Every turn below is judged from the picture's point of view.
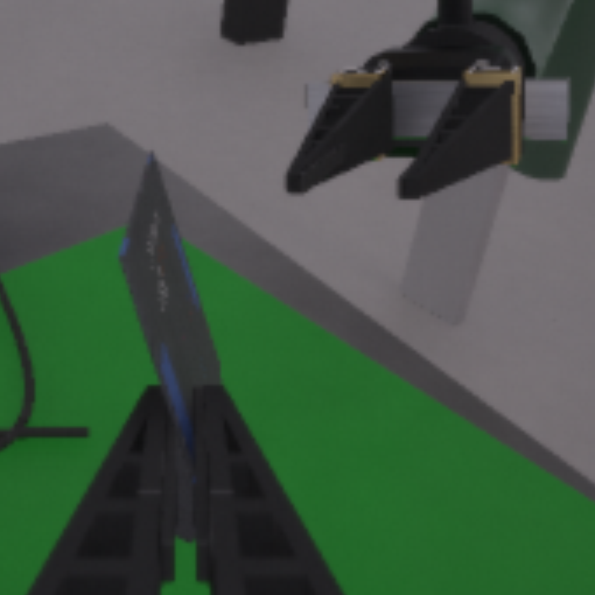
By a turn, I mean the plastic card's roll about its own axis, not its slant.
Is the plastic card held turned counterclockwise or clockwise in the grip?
Counterclockwise
